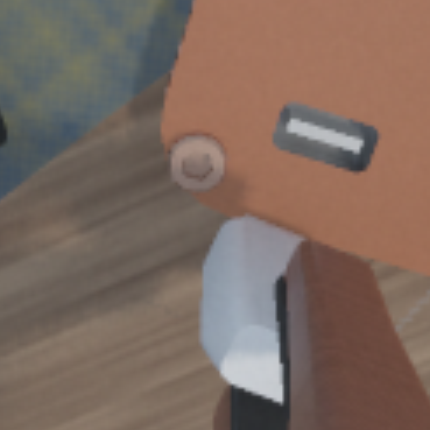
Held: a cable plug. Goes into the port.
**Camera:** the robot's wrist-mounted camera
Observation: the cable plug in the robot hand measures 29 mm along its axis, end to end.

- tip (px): x=276, y=248
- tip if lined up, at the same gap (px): x=326, y=141
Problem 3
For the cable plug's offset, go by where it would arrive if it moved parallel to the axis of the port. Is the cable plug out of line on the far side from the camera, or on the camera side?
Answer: On the far side from the camera, 11.6 mm.
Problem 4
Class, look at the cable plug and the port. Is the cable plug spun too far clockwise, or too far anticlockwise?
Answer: clockwise
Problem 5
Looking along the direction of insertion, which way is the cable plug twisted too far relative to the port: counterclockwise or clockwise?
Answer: clockwise
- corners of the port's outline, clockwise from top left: x=285, y=98, x=382, y=129, x=365, y=175, x=268, y=146
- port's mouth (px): x=325, y=137
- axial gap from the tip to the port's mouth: 1.5 mm
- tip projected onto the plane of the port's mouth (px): x=275, y=243
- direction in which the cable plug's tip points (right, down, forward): [0.00, -0.45, 0.89]
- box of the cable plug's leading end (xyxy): [224, 211, 328, 284]
